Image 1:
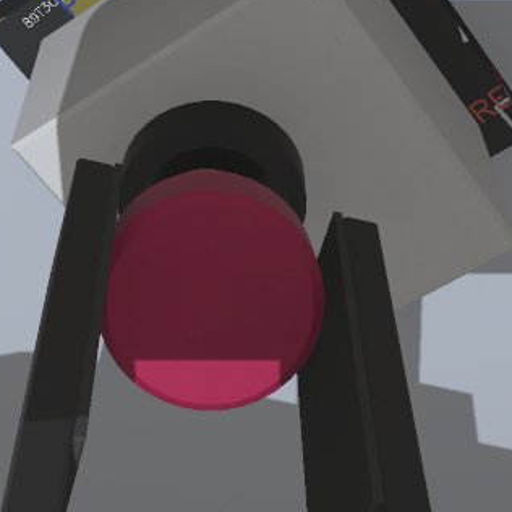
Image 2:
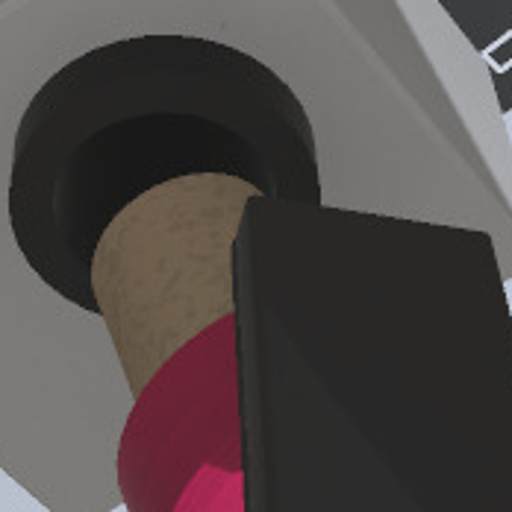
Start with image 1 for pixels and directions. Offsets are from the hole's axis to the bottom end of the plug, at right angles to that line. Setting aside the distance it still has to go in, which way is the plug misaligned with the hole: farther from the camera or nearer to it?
Nearer

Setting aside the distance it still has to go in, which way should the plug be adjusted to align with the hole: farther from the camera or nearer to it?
Farther

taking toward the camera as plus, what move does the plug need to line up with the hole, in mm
-1.3 mm

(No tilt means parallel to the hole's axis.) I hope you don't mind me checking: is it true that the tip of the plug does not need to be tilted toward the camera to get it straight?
No
